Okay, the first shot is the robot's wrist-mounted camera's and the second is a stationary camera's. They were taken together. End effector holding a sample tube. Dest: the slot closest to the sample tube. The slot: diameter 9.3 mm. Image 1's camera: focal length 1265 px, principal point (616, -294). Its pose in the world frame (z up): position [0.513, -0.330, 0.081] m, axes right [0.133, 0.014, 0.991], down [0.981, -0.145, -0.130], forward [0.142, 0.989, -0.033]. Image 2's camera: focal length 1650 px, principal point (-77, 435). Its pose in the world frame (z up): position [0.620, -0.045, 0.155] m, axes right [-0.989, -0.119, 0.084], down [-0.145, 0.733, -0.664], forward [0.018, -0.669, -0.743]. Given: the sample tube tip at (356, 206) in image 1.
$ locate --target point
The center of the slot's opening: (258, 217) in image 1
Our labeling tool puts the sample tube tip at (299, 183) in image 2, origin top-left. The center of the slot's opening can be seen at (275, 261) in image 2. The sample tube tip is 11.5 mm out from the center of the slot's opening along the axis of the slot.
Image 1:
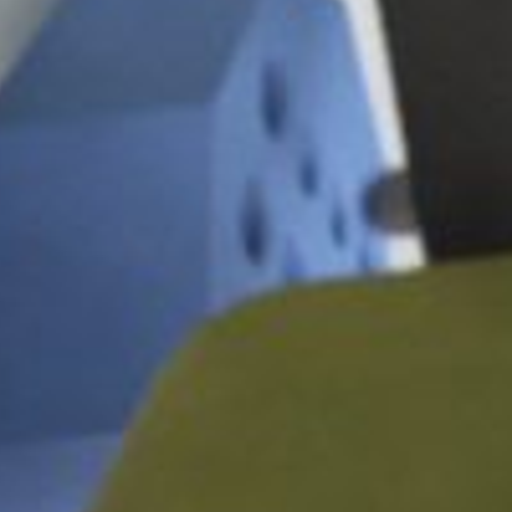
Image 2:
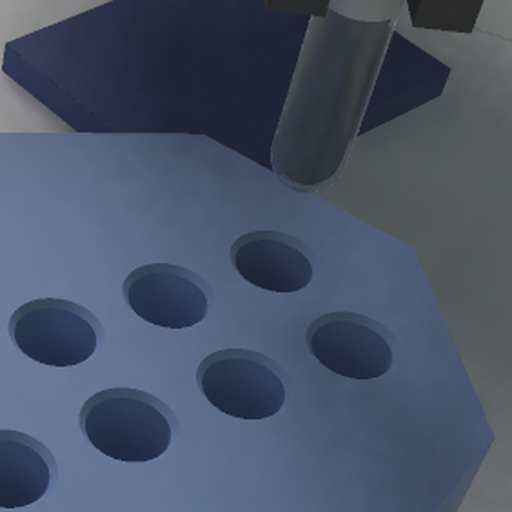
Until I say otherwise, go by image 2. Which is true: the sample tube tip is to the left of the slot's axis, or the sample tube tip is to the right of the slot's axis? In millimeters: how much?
0.1 mm left
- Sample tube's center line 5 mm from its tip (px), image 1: (400, 201)
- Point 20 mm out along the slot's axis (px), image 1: (430, 196)
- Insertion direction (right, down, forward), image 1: [-0.99, 0.13, 0.03]
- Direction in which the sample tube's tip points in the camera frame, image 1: [-0.99, 0.13, 0.03]
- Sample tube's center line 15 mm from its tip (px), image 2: (335, 74)
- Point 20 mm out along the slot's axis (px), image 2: (319, 124)
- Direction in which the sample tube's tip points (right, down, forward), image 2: [-0.08, 0.66, 0.74]
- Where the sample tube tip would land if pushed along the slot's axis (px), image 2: (275, 259)
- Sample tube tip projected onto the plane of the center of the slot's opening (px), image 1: (257, 218)
